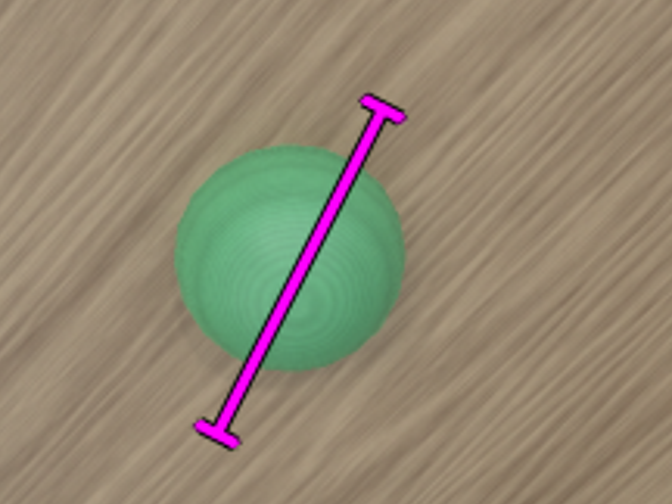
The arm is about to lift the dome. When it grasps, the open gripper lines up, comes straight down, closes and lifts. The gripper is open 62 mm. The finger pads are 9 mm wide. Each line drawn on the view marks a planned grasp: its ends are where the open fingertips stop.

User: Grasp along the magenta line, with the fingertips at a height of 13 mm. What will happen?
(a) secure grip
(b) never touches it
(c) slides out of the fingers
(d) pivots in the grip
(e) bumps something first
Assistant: c
